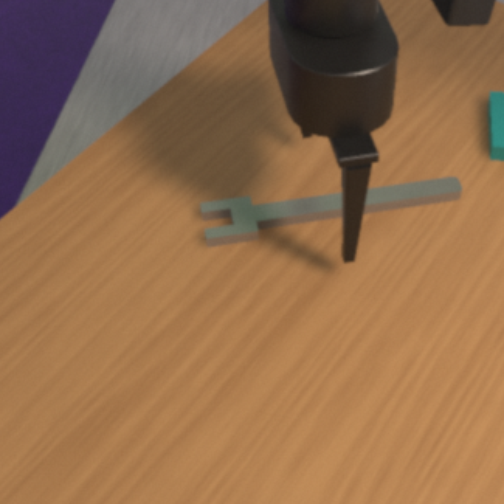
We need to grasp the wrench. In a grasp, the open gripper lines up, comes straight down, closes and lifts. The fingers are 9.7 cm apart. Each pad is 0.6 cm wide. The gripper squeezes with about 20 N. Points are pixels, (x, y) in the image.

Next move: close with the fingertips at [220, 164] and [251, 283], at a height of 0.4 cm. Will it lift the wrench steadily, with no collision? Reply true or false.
true
